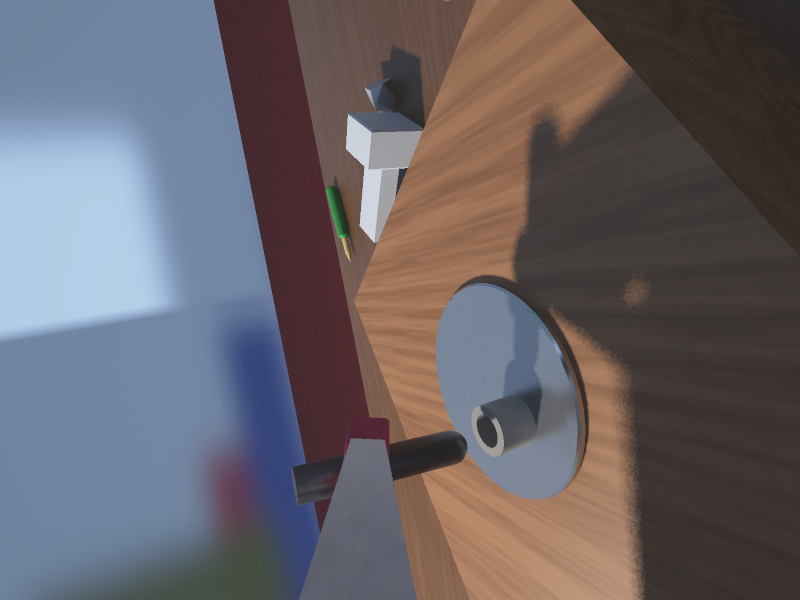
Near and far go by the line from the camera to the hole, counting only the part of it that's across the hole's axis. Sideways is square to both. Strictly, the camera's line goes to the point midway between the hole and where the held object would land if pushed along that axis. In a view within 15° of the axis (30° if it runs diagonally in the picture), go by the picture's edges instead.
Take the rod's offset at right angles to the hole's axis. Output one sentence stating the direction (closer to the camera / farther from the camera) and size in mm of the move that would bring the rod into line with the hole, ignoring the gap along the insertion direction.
Move it 1.3 mm closer to the camera.
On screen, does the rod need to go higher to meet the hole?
Yes
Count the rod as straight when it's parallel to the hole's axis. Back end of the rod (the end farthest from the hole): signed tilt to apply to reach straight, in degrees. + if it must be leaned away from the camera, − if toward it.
-4.1°
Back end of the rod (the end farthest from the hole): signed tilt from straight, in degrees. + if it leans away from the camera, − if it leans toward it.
4.1°
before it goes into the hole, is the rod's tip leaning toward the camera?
yes
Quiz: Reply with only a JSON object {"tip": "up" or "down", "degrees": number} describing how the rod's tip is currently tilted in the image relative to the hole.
{"tip": "down", "degrees": 5.4}
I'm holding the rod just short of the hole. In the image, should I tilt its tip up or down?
Up
